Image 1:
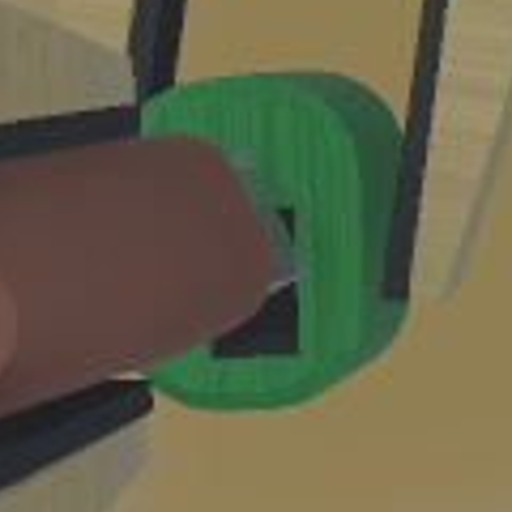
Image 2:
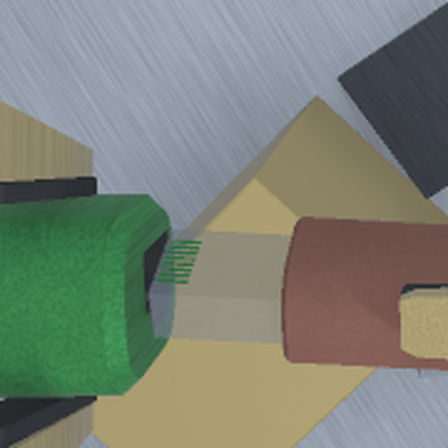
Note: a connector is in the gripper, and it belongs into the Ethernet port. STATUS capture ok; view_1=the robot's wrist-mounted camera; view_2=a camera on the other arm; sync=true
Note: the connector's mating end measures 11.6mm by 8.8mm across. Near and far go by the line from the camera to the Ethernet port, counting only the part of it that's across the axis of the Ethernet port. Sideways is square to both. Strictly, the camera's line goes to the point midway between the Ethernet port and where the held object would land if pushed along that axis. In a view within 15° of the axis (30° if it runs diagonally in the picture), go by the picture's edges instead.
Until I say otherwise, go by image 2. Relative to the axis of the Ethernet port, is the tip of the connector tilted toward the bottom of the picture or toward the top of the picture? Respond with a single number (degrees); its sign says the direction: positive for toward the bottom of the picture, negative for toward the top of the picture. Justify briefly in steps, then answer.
Tip at [161, 281]
20 mm back along its center line: [335, 291]
If it were straight, that would be at [335, 279]
The difference has a component of 11.8 px toward the bottom of the picture
At about 8.6 px/mm, that's 11.8 / 8.6 = 1.4 mm
Its back end leans asin(1.4 / 20) = 4° that way, so its tip points toward the top of the picture
=> -4
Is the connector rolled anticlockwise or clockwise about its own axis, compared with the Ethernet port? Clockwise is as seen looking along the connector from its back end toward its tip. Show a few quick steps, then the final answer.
Across its tip, its midline runs from [158, 252] to [165, 310]
Matched to the Ethernet port, that would run from [162, 245] to [161, 318]
So it's rolled about 26° anticlockwise
=> anticlockwise
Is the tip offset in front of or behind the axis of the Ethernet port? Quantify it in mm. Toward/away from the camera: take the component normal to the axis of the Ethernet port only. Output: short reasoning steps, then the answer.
Image 2: tip at [161, 281], Ethernet port at [157, 270]
Image 1: tip at [242, 228], Ethernet port at [252, 282]
Let g be the gap along the axis, d the offset away from image 2's camera, and s the offset downward in image 2
s ≈ 1.3 mm
In image 2 it looks 0.5 mm out along the axis: 0.97 g + 0.23 d = 0.5
In image 1 it looks -4.5 mm across the axis (down is positive): 0.82 d - 0.58 s = -4.5
Solving: g = 1.6 mm, d = -4.6 mm
=> in front, 4.6 mm
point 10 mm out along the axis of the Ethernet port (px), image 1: [215, 298]
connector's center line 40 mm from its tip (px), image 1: [21, 278]
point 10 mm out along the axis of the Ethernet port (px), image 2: [241, 269]
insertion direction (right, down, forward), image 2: [-1.00, 0.01, -0.06]
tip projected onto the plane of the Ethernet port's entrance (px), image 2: [147, 282]
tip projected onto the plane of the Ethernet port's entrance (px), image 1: [248, 226]
